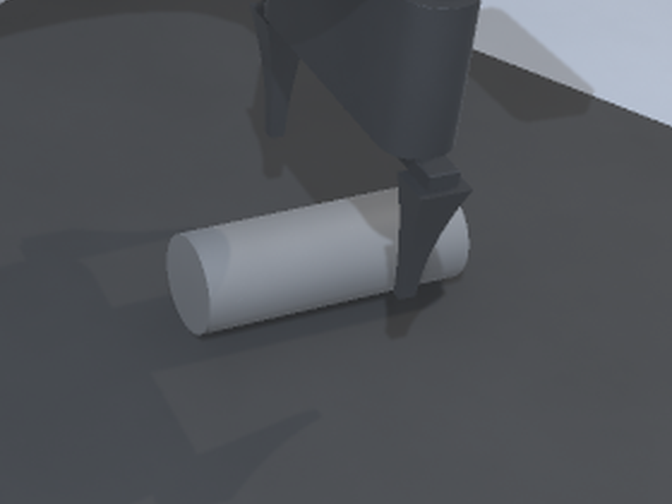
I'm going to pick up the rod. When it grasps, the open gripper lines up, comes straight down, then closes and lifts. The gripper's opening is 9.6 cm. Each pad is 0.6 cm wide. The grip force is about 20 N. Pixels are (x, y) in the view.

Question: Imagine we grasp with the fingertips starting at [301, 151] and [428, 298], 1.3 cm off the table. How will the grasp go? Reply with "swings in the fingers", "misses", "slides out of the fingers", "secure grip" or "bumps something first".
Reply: secure grip
